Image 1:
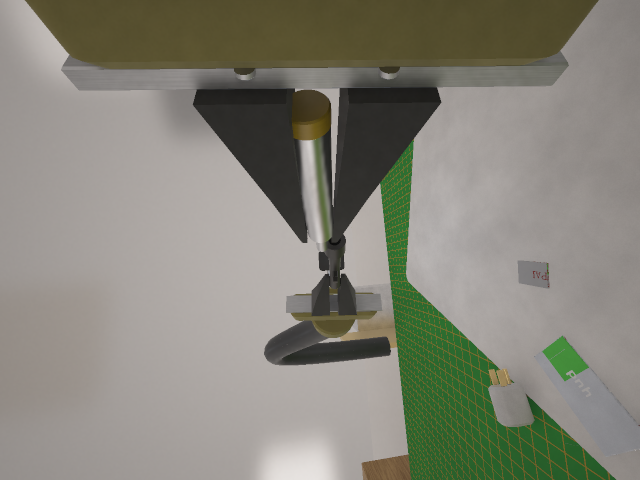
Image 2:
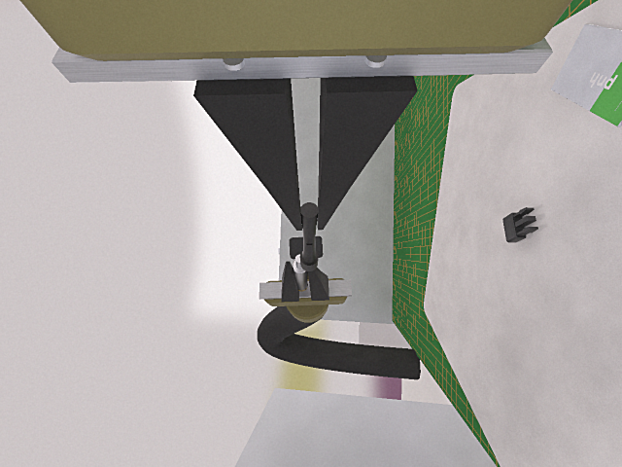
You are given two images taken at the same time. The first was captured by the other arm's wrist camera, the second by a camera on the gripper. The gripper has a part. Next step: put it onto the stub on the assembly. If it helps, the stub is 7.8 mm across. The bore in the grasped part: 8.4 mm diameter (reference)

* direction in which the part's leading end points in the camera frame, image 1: [-0.05, -0.48, -0.88]

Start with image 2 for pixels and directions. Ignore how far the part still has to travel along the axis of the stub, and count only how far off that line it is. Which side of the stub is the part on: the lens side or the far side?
the lens side

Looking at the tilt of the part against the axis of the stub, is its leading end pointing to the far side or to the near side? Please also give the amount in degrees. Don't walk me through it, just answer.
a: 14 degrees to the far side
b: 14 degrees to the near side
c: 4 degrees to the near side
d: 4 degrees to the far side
c
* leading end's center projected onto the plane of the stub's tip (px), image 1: [334, 239]
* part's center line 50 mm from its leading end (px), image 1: [334, 269]
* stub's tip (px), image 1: [322, 246]
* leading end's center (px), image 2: [309, 263]
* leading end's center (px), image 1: [334, 240]

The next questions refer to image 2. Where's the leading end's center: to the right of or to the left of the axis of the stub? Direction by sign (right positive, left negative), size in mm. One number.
+8

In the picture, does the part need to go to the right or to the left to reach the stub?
It needs to go to the left.
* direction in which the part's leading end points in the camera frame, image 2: [-0.02, 0.46, 0.89]
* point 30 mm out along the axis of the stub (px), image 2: [298, 246]
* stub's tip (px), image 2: [299, 258]
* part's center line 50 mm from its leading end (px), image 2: [309, 237]
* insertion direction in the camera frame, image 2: [-0.02, 0.39, 0.92]
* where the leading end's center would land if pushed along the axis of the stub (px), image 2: [309, 263]
